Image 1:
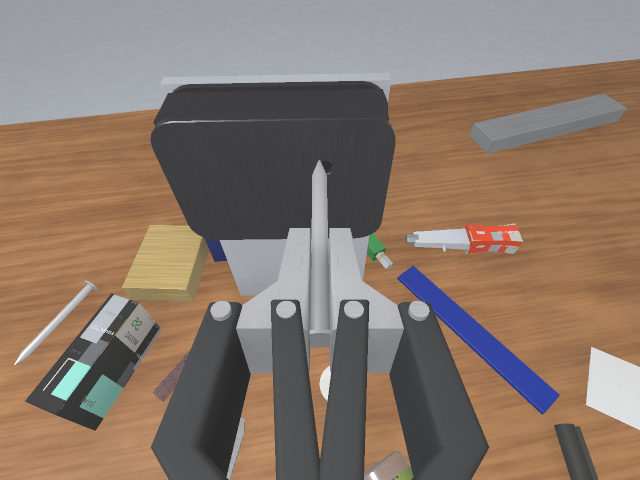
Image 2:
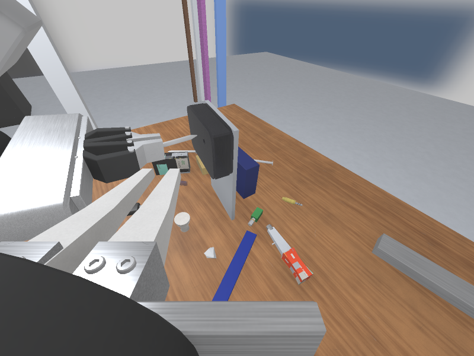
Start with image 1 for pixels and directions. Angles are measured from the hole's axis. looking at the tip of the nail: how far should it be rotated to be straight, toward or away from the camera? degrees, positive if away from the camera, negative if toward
+4°
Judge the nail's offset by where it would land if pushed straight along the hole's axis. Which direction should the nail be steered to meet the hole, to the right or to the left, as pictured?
It should be steered to the right.
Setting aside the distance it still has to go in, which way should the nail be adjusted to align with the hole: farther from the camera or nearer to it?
Farther
